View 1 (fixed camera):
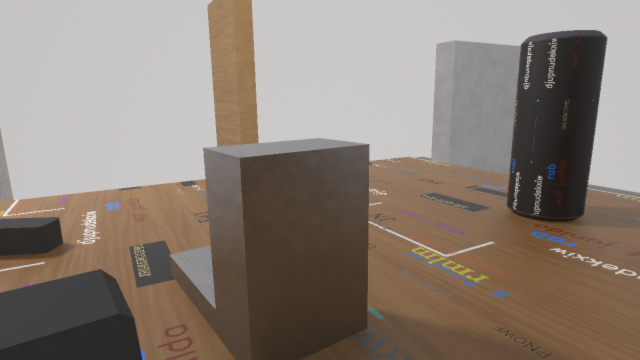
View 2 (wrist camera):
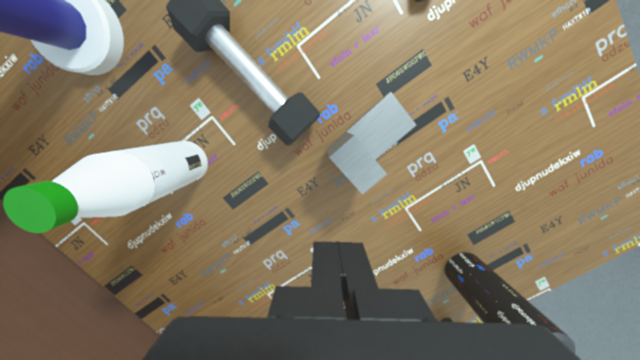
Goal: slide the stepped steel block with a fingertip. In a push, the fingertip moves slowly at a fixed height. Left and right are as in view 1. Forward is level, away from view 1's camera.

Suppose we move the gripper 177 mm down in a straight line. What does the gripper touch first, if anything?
The stepped steel block
